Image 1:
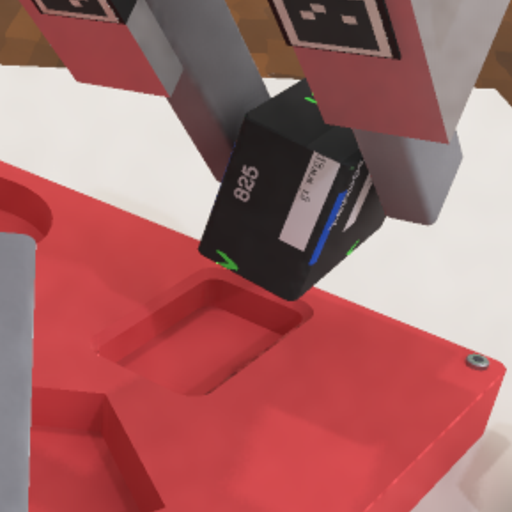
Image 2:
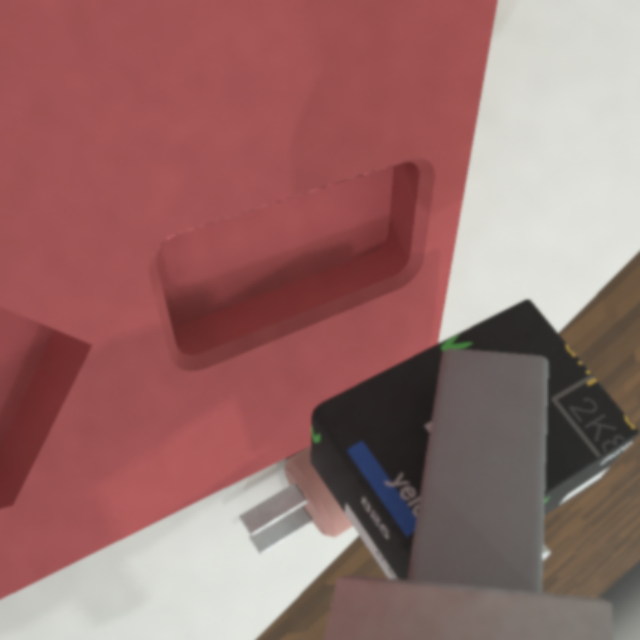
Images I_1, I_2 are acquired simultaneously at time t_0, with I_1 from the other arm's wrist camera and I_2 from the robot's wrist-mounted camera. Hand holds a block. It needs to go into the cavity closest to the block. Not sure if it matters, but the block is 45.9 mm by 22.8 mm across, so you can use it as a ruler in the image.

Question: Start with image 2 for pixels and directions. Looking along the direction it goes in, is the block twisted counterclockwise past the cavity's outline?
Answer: Yes.

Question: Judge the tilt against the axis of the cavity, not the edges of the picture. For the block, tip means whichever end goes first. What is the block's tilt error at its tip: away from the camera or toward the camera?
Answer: The tip is off by 8° toward the camera.

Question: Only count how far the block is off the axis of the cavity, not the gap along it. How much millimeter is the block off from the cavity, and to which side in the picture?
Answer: 1.6 mm to the right

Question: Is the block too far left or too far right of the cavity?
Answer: right

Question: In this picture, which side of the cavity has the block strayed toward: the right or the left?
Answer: It has strayed toward the right.

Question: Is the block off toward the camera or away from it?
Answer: away

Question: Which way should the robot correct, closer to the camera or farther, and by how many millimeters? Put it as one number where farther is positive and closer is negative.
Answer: -14.6 mm
